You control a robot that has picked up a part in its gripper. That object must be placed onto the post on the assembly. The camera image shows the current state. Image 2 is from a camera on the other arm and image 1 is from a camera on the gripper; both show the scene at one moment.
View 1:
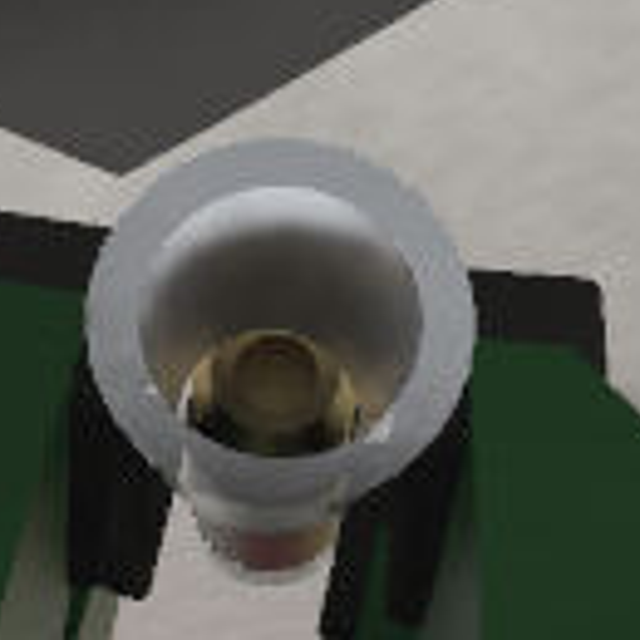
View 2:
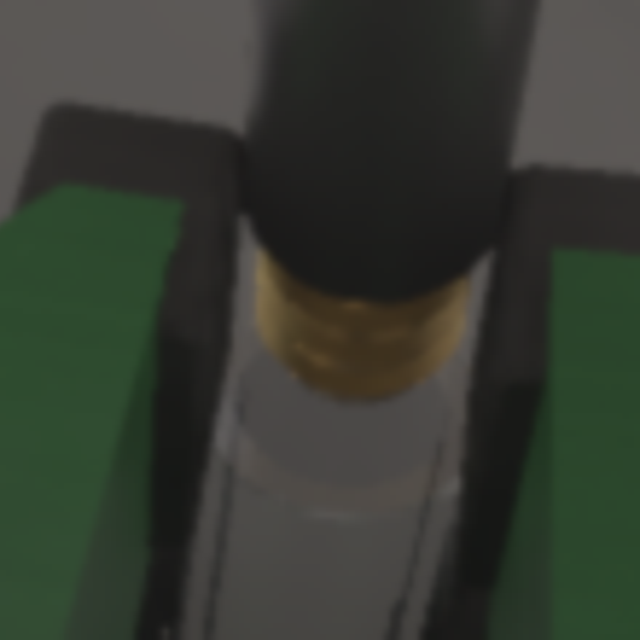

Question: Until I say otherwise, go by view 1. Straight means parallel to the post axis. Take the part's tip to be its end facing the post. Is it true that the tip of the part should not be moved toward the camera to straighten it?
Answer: No

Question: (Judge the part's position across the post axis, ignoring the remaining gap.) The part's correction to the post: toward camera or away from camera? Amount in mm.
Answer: Away from camera, 3.7 mm.
